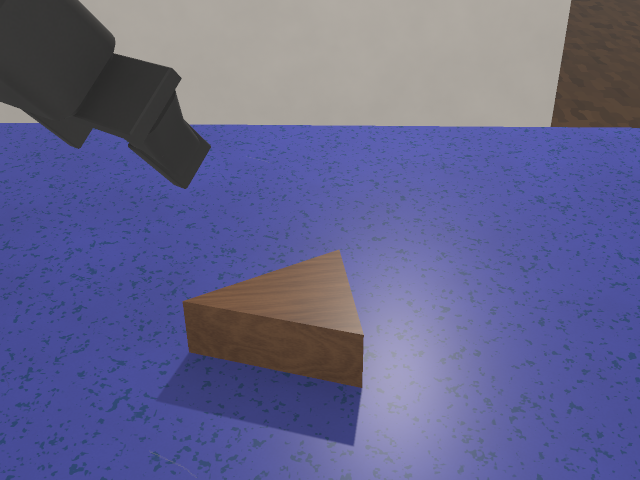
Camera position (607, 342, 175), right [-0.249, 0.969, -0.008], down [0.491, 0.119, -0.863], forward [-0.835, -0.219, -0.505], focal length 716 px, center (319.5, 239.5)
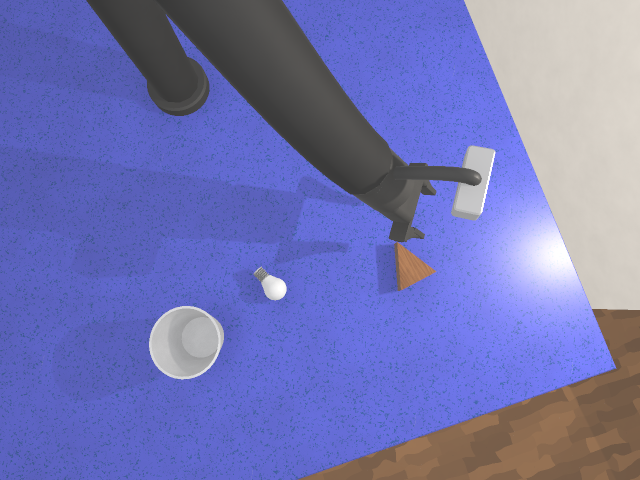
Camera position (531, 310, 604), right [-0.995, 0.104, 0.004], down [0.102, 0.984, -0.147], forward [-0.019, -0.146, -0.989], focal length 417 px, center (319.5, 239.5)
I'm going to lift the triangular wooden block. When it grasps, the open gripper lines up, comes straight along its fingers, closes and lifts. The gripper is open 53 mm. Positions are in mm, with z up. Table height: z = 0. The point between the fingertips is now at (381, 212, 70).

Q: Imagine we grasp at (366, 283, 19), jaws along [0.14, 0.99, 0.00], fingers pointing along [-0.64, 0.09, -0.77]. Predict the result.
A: It slips out of the fingers as they lift.
